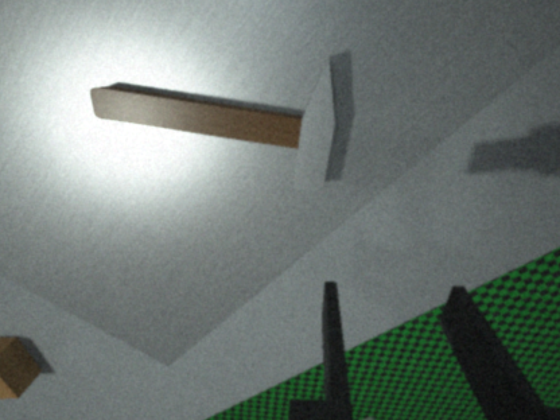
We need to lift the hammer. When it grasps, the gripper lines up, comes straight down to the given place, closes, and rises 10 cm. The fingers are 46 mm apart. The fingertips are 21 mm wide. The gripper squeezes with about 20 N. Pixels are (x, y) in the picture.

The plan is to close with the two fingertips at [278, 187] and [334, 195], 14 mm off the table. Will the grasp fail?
No.
